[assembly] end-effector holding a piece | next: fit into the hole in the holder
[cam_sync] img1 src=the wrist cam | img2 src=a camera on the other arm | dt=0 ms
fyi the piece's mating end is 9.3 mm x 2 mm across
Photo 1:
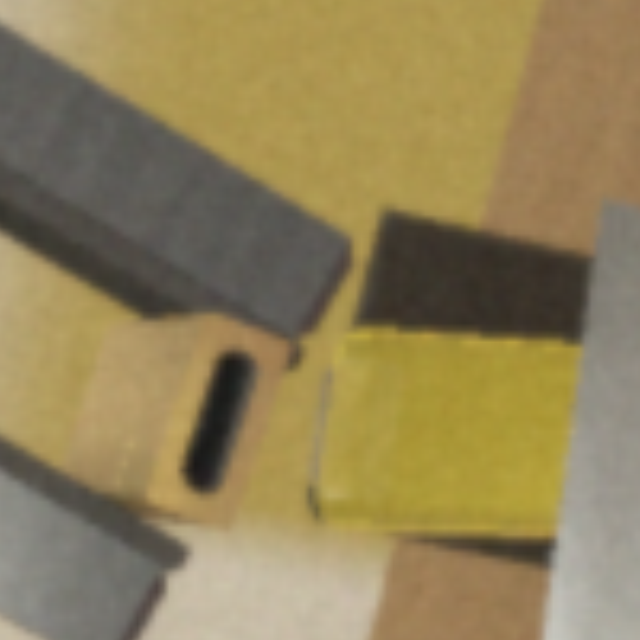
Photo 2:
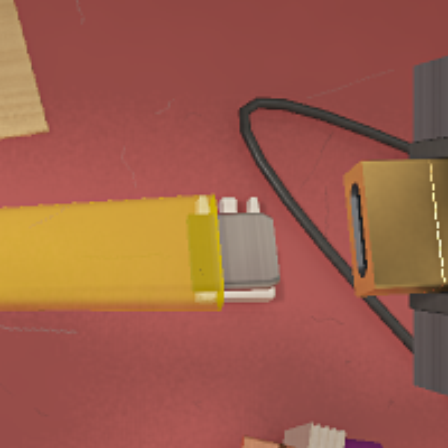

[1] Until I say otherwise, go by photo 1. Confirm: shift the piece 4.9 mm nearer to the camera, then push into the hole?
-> Not yet. Twist the piece 11 degrees clockwise, as seen from its tail end. Then make that move, and slide it straight in.
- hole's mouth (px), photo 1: [219, 421]
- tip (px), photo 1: [327, 429]
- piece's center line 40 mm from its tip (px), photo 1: [595, 442]
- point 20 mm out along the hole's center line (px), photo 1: [321, 422]
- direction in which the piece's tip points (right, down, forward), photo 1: [-0.34, -0.05, 0.94]
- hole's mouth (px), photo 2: [358, 229]
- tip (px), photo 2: [274, 250]
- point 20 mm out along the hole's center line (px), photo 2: [179, 236]
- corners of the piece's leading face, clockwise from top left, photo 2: [272, 215], [280, 280], [277, 286], [269, 221]
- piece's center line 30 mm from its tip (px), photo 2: [4, 258]
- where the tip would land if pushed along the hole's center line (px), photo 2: [346, 247]
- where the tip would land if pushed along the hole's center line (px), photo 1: [284, 428]
